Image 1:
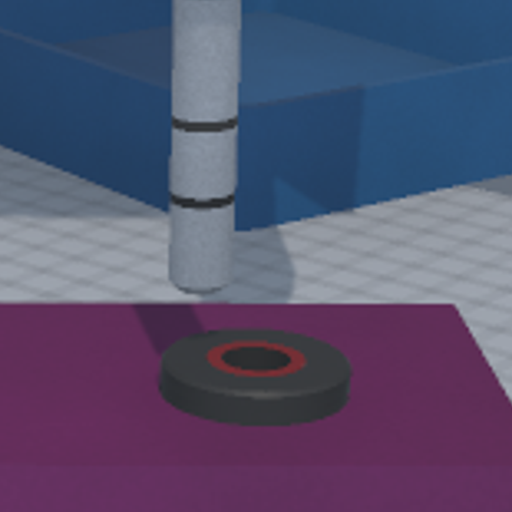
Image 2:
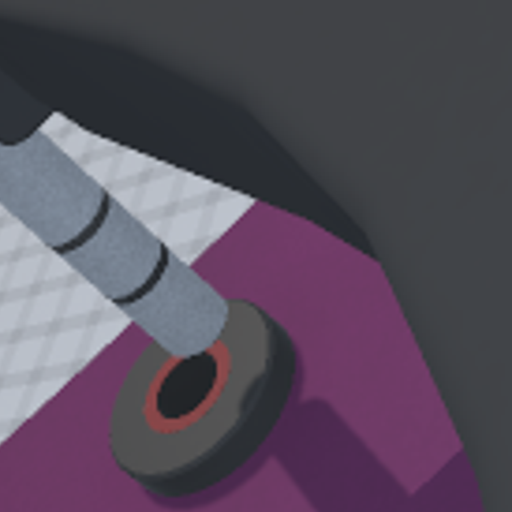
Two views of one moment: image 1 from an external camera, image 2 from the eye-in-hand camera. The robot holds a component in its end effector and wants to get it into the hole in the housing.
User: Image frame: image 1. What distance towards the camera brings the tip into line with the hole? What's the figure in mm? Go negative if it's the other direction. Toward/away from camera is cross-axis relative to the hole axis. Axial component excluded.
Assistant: 3
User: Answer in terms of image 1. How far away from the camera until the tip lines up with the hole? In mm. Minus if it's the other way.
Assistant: -3
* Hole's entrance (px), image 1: (256, 359)
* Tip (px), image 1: (200, 287)
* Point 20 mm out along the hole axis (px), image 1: (270, 161)
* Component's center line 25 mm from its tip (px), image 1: (206, 35)
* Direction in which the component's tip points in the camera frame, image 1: [0.03, 0.88, 0.47]
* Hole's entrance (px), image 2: (187, 385)
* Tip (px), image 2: (203, 331)
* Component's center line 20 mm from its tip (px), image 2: (51, 195)
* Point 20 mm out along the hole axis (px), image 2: (36, 264)
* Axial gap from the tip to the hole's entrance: 6 mm
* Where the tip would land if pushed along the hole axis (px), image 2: (246, 367)
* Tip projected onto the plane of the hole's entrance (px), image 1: (196, 344)
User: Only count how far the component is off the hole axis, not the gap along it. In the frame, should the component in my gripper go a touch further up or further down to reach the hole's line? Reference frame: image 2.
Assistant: down
